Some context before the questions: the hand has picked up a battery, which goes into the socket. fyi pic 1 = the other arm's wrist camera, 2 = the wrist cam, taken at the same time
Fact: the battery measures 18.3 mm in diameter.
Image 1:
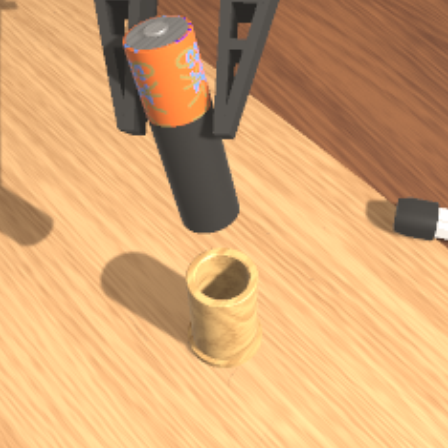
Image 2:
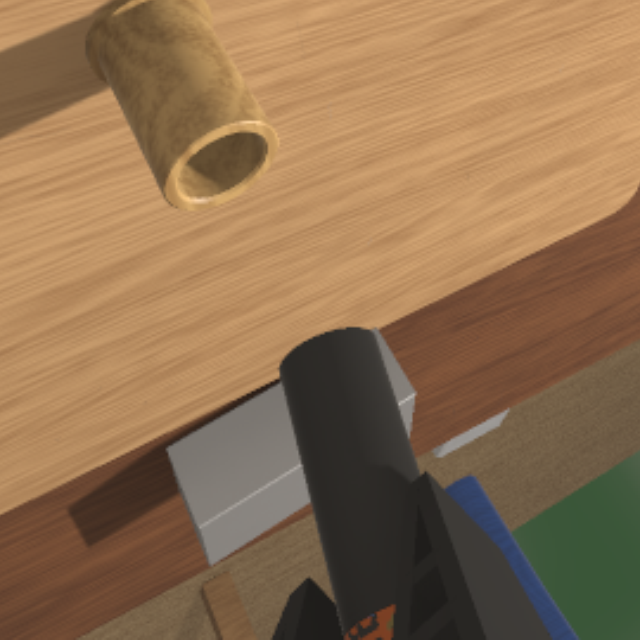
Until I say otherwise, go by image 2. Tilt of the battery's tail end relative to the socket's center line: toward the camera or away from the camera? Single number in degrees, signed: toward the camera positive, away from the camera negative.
+2
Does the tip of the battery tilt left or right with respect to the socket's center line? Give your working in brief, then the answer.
Tip at (327, 353)
30 mm back along its center line: (379, 535)
If it were straight, that would be at (417, 516)
The difference has a component of 43.2 px left
At about 6.59 px/mm, that's 43.2 / 6.59 = 6.6 mm
Its tail end leans asin(6.6 / 30) = 13° that way, so its tip points right
Answer: right
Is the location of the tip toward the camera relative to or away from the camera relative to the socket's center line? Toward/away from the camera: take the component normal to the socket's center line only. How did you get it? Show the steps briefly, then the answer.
Image 2: tip at (327, 353), socket at (222, 167)
Image 1: tip at (210, 213), socket at (221, 276)
Let g be the gap along the axis, d the offset away from image 2's camera, and s the offset to the right in image 2
s ≈ 0.5 mm
In image 2 it looks 38.0 mm out along the axis: 0.84 g + 0.54 d = 38.0
In image 1 it looks 19.5 mm out along the axis: 0.56 g - 0.71 d - 0.43 s = 19.5
Solving: g = 41.9 mm, d = 5.3 mm
Answer: away
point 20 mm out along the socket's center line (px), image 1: (219, 242)
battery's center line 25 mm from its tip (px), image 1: (192, 150)
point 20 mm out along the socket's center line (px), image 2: (265, 246)
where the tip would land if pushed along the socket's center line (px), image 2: (231, 178)
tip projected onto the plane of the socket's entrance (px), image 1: (215, 287)
